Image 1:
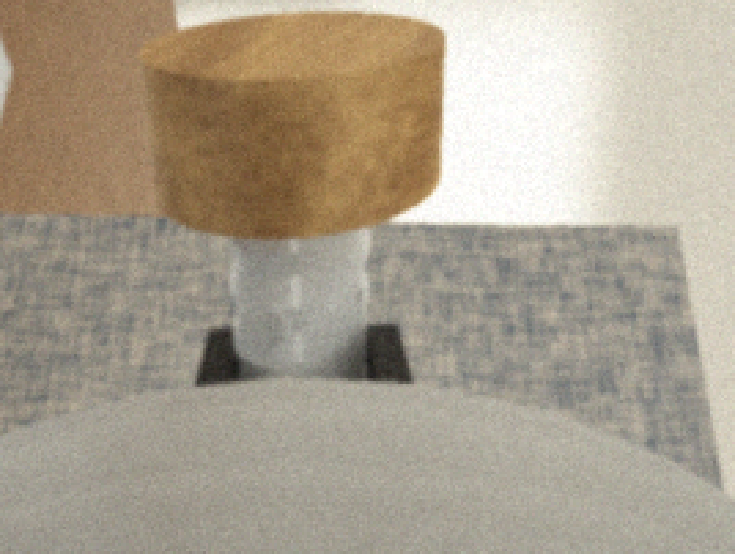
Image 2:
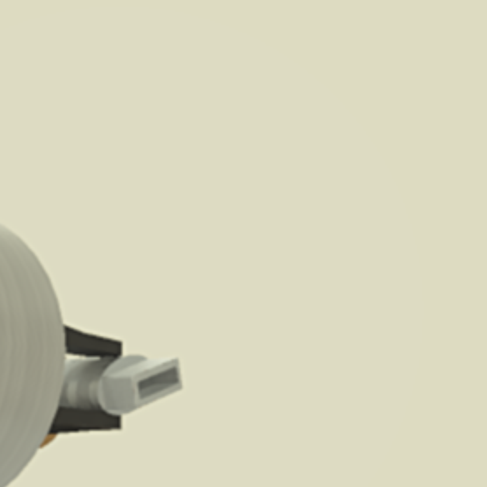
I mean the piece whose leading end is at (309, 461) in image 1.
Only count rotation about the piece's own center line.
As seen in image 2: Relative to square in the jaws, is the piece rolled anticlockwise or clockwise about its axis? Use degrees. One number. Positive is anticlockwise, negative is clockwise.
16
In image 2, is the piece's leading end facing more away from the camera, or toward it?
toward
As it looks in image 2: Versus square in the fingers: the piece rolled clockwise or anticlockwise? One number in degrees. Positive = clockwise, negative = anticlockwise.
-16
